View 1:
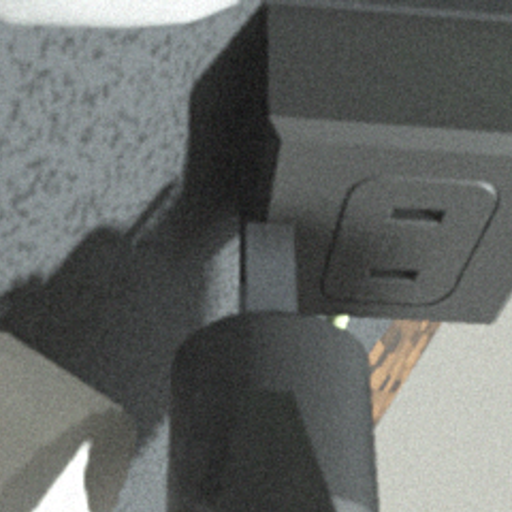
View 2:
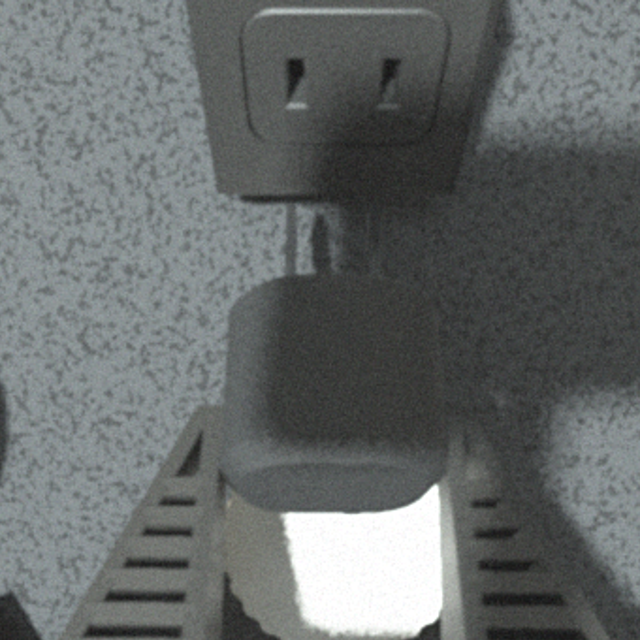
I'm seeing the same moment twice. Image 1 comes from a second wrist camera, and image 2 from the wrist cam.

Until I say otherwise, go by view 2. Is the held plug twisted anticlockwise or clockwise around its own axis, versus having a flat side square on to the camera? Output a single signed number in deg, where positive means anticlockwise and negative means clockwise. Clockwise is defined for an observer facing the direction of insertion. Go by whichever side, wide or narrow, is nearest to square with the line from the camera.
-1

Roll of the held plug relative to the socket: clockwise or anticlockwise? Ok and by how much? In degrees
0°

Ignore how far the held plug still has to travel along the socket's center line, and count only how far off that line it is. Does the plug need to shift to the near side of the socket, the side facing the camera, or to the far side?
near

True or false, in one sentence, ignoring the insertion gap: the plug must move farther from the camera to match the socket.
False, it must not move farther from the camera.

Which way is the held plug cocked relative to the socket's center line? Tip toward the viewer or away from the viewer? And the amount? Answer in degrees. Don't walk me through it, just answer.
0°
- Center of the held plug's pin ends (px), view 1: (264, 257)
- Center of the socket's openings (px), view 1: (403, 247)
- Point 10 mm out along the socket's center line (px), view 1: (408, 303)
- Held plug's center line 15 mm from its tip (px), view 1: (265, 345)
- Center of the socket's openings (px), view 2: (343, 84)
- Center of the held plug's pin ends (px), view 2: (331, 215)
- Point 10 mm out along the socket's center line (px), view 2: (343, 140)
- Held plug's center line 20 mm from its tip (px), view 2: (332, 322)
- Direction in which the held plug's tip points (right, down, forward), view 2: [0.01, -0.93, 0.38]
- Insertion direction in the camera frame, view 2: [0.01, -0.93, 0.38]
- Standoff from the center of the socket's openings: 4.2 mm
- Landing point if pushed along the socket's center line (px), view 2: (331, 195)
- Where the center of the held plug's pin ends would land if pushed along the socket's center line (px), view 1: (264, 234)
